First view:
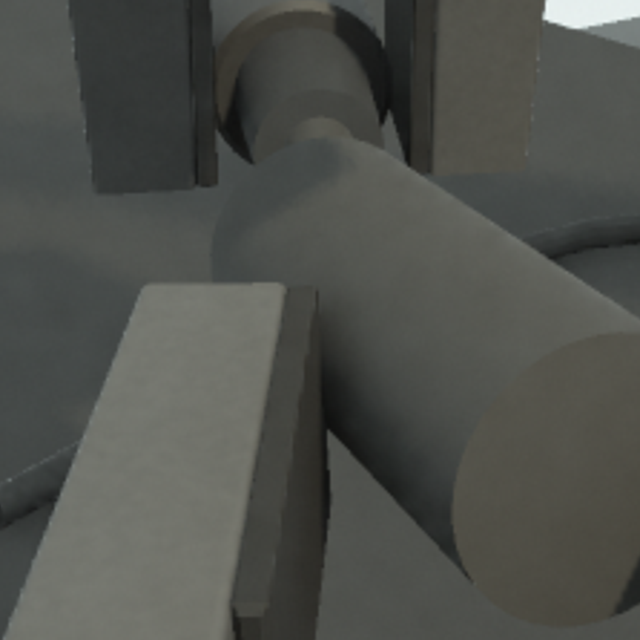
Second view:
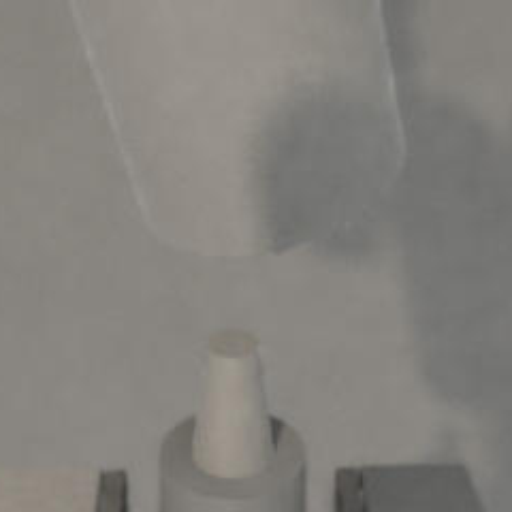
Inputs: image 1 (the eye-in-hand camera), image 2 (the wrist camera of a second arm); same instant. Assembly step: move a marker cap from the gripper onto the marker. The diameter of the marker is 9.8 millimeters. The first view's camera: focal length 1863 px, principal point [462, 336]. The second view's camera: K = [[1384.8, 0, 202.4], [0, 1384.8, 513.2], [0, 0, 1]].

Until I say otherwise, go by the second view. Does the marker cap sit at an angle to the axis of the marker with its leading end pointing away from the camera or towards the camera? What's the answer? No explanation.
away
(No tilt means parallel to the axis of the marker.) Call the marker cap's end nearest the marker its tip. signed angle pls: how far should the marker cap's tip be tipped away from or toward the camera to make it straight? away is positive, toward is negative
-6.3°
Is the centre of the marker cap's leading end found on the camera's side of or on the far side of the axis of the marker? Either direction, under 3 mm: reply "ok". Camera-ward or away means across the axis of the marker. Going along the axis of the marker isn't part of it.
ok
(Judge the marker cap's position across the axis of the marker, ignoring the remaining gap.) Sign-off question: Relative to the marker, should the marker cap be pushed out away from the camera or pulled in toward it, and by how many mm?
Out away from the camera, 1.3 mm
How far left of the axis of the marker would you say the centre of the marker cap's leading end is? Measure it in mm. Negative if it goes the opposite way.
-2.0
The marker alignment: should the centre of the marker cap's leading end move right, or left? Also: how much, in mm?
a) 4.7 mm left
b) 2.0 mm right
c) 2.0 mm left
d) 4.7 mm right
c
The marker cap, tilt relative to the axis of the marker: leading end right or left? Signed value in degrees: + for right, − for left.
13.9
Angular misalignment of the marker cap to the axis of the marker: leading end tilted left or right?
right
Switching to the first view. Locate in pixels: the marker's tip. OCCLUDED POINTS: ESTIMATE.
[333, 197]
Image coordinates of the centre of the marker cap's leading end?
[321, 249]
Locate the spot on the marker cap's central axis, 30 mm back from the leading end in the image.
[557, 449]
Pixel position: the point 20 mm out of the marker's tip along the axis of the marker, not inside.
[376, 341]
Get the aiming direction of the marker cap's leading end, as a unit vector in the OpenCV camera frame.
[-0.41, -0.33, 0.85]
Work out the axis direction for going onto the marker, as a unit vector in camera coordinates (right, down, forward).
[-0.18, -0.45, 0.87]
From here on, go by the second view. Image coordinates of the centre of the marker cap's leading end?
[272, 177]
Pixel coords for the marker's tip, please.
[233, 343]
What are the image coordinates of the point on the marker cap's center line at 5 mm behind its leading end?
[249, 90]
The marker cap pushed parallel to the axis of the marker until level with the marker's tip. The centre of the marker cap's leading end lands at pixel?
[268, 357]
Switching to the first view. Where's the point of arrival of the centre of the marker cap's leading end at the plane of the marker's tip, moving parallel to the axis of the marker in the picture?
[301, 178]
